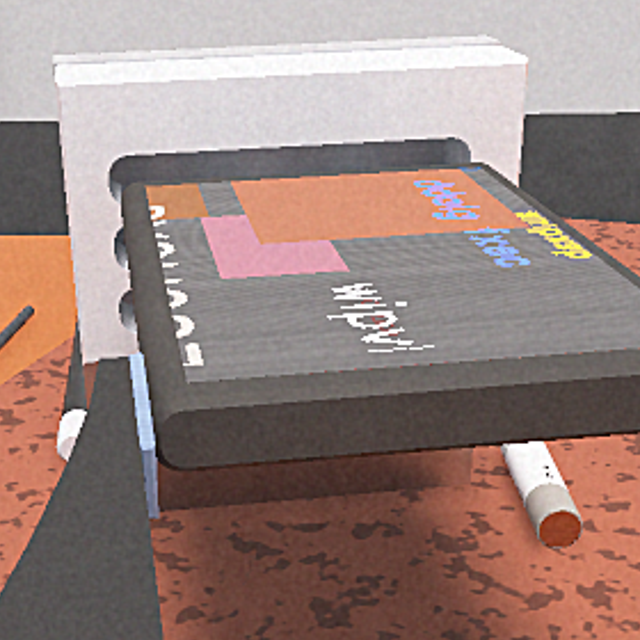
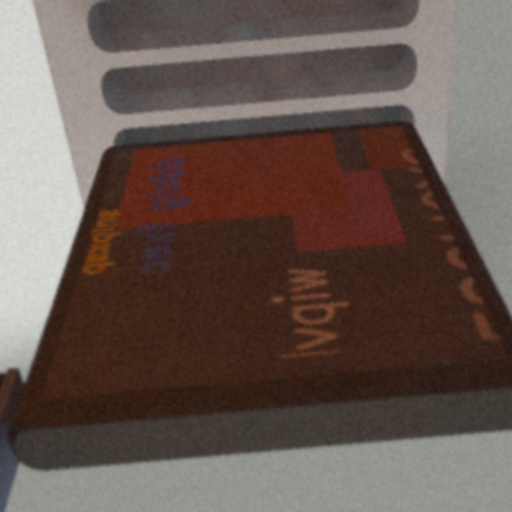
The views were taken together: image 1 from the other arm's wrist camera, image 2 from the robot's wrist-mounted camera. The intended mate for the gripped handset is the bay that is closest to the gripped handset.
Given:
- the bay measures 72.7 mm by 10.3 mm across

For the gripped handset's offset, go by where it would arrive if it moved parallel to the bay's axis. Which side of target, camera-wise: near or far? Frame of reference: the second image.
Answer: Near.

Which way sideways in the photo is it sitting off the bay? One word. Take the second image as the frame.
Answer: left
